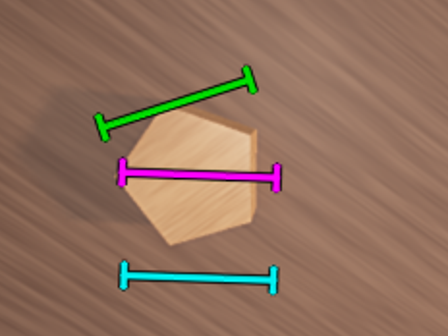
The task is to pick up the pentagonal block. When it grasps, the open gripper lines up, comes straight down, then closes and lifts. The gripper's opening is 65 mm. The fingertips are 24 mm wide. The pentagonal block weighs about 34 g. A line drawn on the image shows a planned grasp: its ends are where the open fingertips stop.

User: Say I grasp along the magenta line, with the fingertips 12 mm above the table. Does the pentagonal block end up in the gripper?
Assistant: Yes
